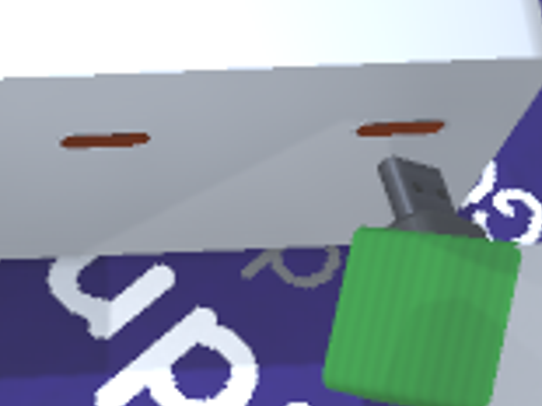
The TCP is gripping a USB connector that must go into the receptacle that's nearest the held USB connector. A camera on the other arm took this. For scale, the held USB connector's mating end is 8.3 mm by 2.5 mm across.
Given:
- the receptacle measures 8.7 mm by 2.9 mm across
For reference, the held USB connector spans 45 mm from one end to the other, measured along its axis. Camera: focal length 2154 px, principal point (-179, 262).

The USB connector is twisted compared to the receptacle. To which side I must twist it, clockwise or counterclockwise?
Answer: Counterclockwise

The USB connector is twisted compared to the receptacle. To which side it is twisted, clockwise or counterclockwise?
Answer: Clockwise

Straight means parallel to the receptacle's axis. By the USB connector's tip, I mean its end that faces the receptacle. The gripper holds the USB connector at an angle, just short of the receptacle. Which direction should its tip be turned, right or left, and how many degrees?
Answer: Right, 8 degrees

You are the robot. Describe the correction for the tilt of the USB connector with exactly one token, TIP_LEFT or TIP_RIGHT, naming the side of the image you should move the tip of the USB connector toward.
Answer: TIP_RIGHT
